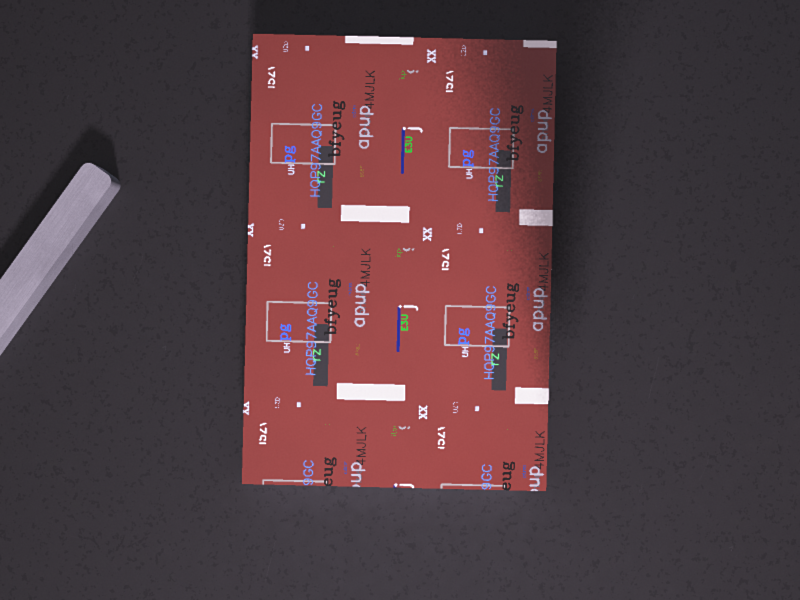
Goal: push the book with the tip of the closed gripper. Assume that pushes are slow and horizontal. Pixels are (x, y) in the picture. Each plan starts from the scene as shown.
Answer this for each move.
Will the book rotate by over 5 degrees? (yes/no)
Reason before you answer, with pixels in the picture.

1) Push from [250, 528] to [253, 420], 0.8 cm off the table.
Center of mass: [399, 263]
Looking along the push, its line passes 7.2 cm left of the center of mass.
Pushing on the left turns it clockwise.
Answer: yes

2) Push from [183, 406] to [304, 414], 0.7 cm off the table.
Center of mass: [399, 263]
Looking along the push, its line passes 7.9 cm right of the center of mass.
Pushing on the right turns it counterclockwise.
Answer: yes

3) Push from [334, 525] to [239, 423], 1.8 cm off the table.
Center of mass: [399, 263]
Looking along the push, its line passes 11.1 cm left of the center of mass.
Pushing on the left turns it clockwise.
Answer: yes
